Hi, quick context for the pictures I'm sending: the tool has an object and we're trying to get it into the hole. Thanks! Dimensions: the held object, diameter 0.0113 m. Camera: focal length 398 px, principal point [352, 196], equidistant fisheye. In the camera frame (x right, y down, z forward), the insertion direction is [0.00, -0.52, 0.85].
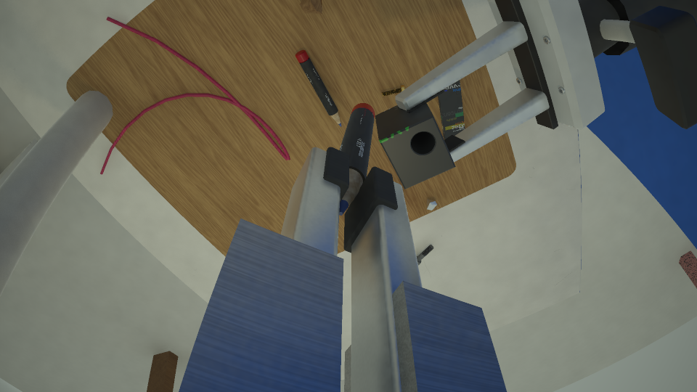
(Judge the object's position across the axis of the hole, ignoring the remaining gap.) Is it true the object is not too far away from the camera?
Yes

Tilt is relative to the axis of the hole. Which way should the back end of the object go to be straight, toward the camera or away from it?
Away from the camera, by 3.9°.

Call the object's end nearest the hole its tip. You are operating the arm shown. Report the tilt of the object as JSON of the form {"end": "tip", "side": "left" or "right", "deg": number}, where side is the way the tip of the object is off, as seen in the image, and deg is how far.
{"end": "tip", "side": "right", "deg": 4.3}
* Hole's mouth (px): [423, 143]
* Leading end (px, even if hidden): [363, 113]
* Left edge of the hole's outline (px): [411, 146]
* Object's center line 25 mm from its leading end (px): [359, 130]
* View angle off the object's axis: 17.3°
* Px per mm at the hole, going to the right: 1.9
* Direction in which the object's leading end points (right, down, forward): [0.09, -0.48, 0.87]
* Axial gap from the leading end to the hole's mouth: 0.6 mm
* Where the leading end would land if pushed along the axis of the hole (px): [363, 113]
